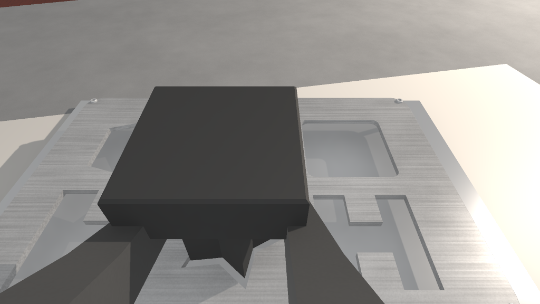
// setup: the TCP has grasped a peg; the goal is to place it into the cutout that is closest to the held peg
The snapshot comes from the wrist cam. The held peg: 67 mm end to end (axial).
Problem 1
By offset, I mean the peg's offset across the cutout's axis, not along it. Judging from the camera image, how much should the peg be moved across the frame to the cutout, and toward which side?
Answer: 1 mm toward the left

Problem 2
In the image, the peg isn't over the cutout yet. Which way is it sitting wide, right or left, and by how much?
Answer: Right, 1 mm

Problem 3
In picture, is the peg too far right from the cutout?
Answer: Yes
